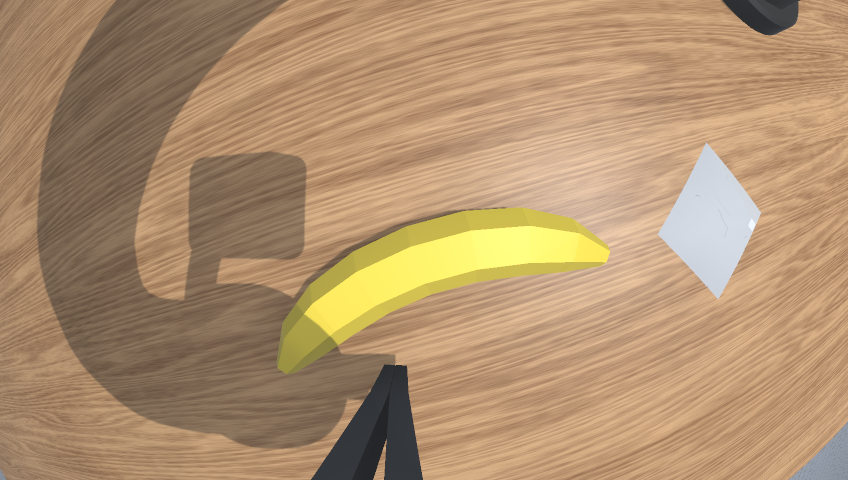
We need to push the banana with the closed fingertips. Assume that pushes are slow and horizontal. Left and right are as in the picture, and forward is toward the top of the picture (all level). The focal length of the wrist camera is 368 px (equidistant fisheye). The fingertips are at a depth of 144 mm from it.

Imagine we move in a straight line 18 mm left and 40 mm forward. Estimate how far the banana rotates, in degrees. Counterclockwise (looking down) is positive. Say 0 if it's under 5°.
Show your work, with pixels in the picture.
The push goes from (395, 382) to (347, 288).
In the picture, it goes mostly up.
The center of mass is at (424, 275).
The push's line passes left of the center of mass.
Pushing up, left of the center of mass, turns it clockwise.
Answer: -21

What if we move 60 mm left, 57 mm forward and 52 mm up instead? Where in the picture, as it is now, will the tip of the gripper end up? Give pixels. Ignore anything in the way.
(173, 261)

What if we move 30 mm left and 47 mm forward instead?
(319, 271)
